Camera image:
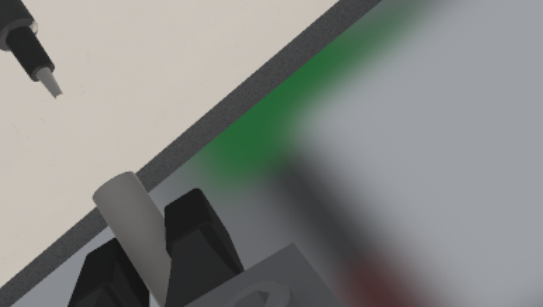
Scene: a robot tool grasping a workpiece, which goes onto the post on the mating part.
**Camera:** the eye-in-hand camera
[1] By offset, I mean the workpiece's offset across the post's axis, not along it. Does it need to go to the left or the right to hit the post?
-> right

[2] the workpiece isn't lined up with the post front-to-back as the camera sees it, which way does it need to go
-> forward, toward the camera

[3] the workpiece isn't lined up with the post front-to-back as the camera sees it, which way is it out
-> back, away from the camera

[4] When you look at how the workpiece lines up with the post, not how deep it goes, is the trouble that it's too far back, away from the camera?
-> Yes
